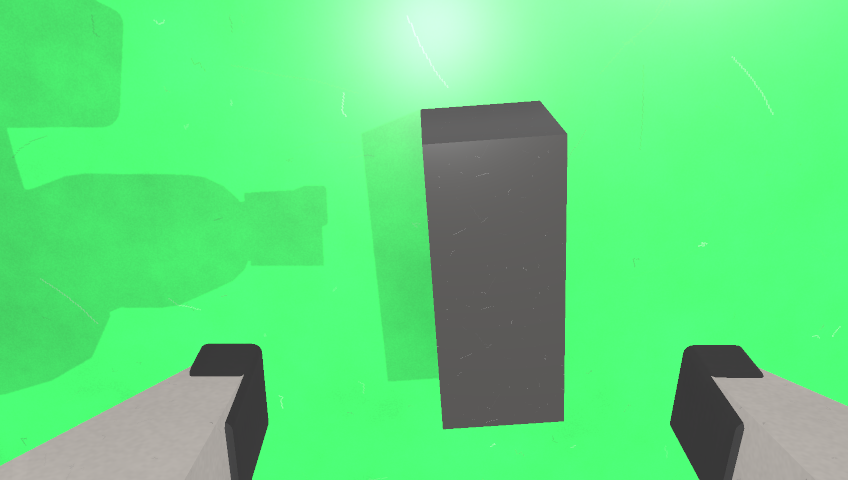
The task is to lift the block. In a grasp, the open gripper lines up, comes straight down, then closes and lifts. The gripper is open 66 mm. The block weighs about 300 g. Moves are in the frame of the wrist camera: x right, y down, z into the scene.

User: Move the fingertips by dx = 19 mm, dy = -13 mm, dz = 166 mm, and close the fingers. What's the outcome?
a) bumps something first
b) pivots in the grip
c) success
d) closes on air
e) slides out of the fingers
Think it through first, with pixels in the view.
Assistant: Open fingertips: [409, 265] and [572, 266]
Their height above the table: 35 mm
Way in: clear.
The fingers overlap it by 20 mm from their tips.
Width at the pads: 50 mm
Once gripped, the pads press on it about 5° from head-on.
Weight: about 300 g
Center of mass: [491, 264], 4 mm horizontally from the middle of where it's gripped
The pads can hold that.
Answer: c
